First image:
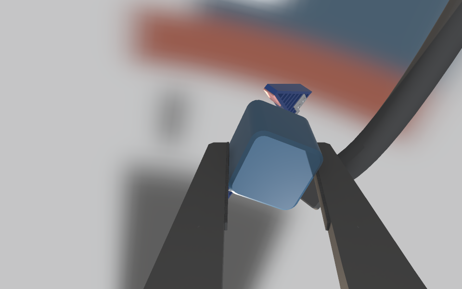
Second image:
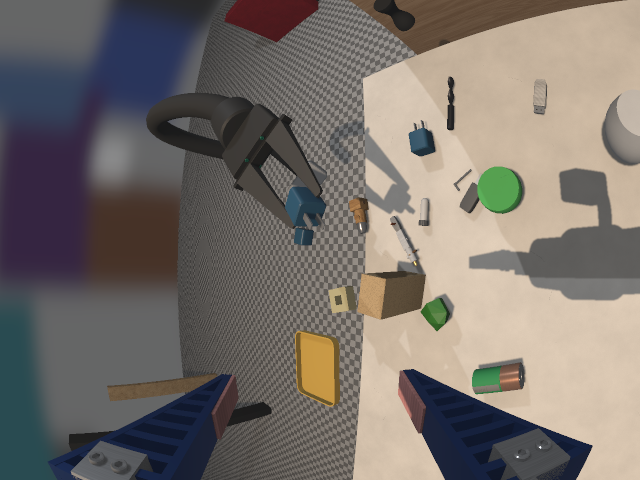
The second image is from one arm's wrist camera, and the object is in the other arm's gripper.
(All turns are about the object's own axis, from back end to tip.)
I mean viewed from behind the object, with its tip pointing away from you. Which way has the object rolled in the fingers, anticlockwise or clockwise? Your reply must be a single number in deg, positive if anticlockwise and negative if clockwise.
-23.3
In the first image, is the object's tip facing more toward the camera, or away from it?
Away
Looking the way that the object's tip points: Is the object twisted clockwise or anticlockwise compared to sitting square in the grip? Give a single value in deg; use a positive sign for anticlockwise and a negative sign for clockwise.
-23.3
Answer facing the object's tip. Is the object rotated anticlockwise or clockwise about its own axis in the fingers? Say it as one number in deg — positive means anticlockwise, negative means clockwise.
23.3
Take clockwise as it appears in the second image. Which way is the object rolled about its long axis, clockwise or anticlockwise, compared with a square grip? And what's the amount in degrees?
Anticlockwise, 23.3°
